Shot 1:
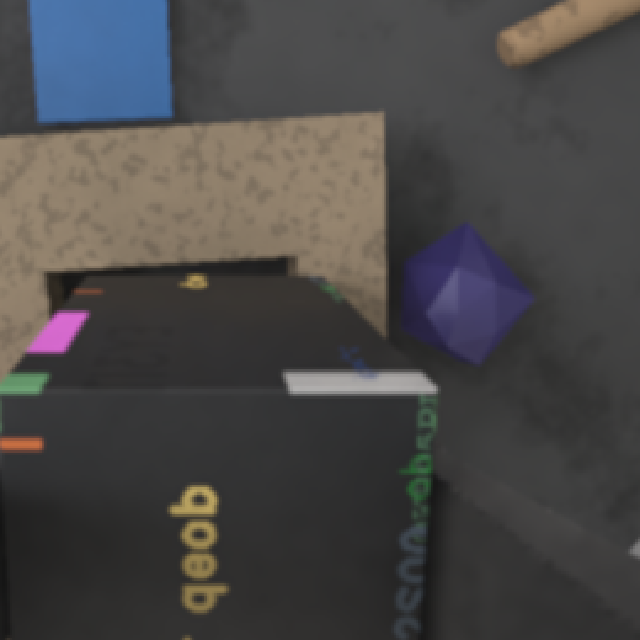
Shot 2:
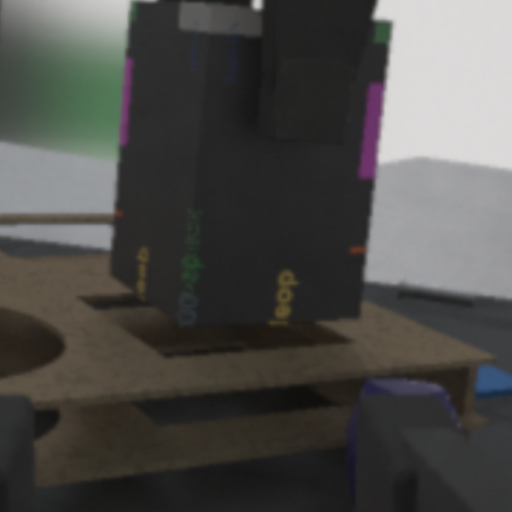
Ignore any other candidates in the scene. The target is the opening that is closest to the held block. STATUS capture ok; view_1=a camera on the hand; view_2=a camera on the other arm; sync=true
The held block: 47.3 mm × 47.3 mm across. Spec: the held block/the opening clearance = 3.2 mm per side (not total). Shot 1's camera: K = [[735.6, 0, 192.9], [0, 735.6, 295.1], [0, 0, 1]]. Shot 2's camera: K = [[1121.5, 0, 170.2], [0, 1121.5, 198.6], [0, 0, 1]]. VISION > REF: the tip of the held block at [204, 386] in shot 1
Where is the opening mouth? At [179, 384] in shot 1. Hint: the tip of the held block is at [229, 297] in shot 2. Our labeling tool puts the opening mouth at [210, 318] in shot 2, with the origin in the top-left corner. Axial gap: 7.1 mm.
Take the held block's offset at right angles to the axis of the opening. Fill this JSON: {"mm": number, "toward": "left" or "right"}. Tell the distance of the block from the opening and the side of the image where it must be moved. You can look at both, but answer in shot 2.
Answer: {"mm": 4.2, "toward": "left"}
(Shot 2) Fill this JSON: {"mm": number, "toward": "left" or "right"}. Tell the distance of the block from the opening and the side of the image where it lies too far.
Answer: {"mm": 4.2, "toward": "right"}
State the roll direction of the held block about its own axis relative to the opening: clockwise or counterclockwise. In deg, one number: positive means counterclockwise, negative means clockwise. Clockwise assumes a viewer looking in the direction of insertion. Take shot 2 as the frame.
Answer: -4
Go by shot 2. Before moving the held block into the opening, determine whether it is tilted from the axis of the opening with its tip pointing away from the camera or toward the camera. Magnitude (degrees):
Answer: 0°
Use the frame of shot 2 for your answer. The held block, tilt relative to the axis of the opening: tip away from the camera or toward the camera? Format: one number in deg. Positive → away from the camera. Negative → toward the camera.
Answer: 0
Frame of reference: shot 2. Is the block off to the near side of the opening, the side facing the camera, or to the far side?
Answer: near
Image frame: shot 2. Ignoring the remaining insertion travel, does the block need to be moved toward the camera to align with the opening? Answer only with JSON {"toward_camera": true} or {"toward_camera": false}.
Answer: {"toward_camera": false}
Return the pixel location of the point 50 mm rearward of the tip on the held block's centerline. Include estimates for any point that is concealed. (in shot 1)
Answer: [210, 498]
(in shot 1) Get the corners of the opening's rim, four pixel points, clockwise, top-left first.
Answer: [44, 271], [297, 255], [306, 490], [69, 505]
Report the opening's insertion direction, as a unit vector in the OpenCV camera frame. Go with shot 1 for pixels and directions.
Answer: [0.00, -0.20, 0.98]
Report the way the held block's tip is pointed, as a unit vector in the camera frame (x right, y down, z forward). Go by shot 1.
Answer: [0.00, -0.20, 0.98]
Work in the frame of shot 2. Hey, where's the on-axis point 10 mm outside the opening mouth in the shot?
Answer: [214, 280]
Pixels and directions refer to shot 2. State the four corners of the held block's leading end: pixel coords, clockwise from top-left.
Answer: [108, 276], [266, 272], [360, 320], [182, 328]
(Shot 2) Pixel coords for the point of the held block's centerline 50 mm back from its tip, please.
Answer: [247, 99]
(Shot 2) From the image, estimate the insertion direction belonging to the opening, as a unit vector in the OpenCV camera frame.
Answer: [-0.08, 0.98, 0.17]
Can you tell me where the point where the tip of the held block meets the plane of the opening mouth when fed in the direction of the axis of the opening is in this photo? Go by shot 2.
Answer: [226, 324]
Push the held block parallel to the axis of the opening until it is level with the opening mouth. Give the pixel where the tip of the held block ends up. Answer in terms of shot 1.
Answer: [204, 376]
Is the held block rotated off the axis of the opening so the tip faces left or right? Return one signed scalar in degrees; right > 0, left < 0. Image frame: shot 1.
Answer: 0
